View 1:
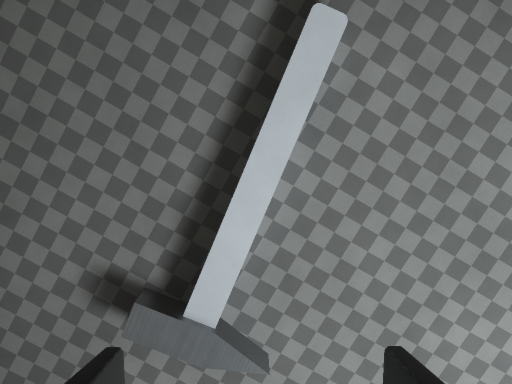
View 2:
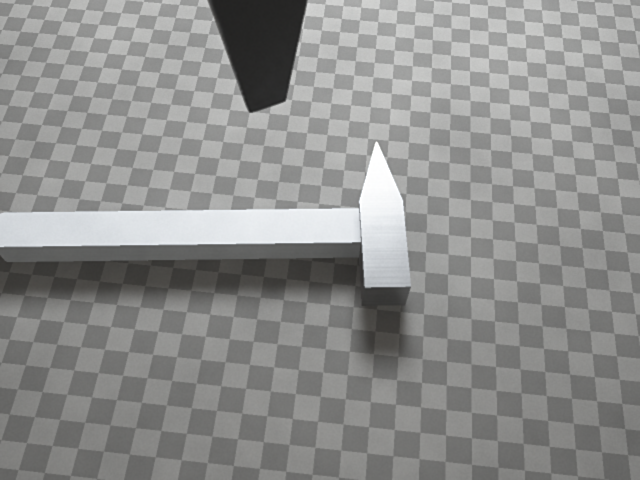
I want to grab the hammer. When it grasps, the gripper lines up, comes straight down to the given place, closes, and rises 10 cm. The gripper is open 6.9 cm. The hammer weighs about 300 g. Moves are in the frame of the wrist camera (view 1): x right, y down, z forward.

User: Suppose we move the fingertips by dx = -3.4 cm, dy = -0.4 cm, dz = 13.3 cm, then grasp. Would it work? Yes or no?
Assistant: Yes

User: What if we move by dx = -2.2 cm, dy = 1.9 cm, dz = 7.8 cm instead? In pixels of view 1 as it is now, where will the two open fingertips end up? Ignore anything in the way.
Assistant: [131, 336] and [282, 335]

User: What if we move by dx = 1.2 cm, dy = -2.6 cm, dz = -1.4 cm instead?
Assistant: [157, 281] and [454, 280]

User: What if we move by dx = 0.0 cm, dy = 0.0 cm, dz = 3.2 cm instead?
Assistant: [154, 327] and [354, 326]

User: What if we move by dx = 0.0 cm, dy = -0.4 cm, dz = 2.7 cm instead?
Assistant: [151, 322] and [357, 321]

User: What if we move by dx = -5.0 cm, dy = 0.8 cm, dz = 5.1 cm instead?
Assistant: [39, 332] and [215, 331]

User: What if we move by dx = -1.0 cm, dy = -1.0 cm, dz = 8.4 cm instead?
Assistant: [161, 270] and [307, 270]
